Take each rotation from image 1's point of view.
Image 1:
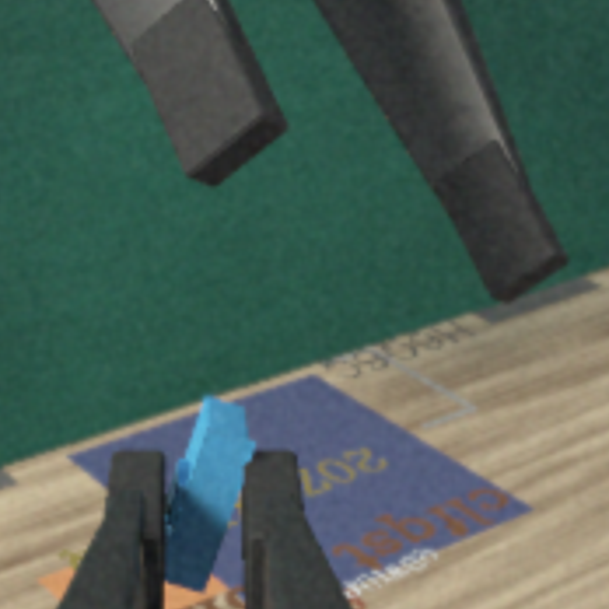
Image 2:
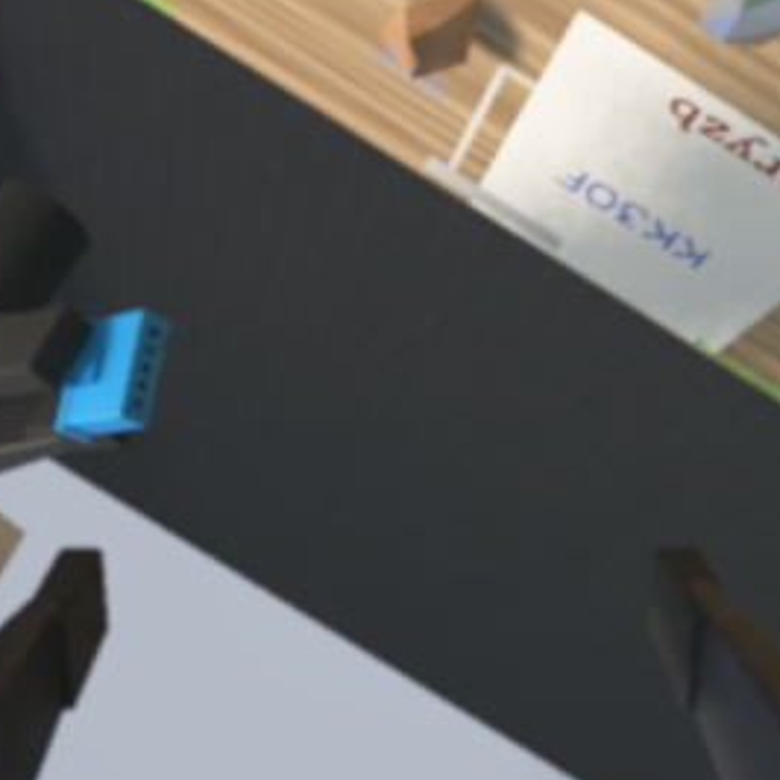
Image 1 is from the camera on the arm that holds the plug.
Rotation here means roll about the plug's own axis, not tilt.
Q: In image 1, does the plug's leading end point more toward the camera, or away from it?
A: Away

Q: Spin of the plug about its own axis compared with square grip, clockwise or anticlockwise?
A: Clockwise

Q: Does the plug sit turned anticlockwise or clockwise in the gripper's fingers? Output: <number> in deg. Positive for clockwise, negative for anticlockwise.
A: 18
